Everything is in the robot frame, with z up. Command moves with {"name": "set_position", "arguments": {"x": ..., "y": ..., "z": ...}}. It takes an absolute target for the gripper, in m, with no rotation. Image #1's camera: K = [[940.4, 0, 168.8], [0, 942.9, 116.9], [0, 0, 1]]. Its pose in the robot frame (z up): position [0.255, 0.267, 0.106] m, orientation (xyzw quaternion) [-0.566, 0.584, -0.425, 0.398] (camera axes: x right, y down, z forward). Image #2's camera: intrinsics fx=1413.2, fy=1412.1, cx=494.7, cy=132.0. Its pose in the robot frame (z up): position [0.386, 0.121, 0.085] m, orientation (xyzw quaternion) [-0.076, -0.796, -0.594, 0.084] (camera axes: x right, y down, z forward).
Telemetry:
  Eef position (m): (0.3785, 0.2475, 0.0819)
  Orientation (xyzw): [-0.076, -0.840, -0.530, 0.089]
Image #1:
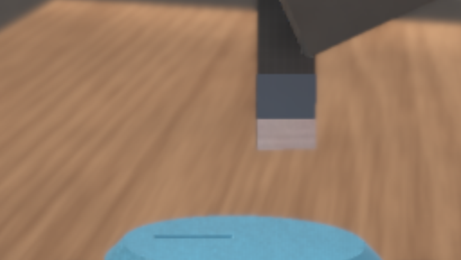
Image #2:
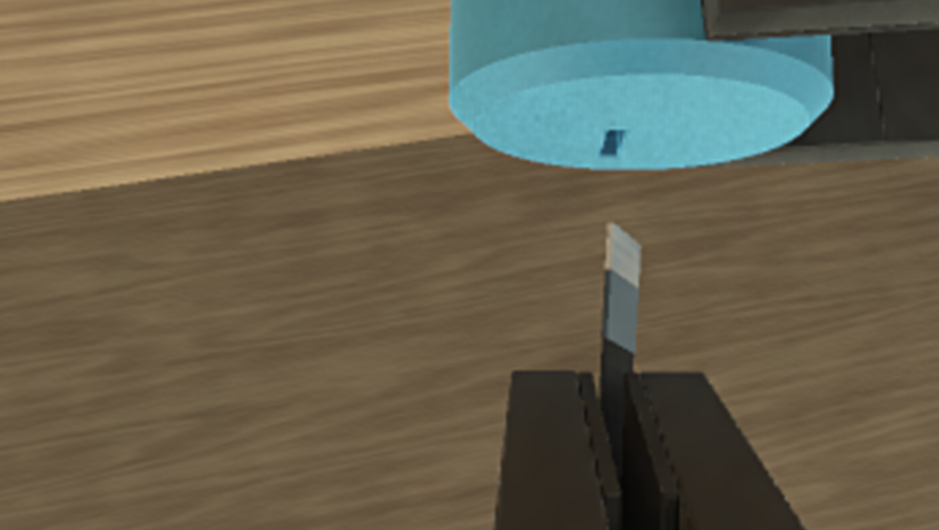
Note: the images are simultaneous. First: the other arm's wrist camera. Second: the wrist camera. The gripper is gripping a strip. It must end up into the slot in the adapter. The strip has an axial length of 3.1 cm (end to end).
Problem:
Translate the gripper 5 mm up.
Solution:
{"name": "set_position", "arguments": {"x": 0.3785, "y": 0.2475, "z": 0.0869}}
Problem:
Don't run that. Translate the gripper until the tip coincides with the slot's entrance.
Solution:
{"name": "set_position", "arguments": {"x": 0.3759, "y": 0.2598, "z": 0.0704}}
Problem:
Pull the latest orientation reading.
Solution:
[-0.076, -0.840, -0.530, 0.089]
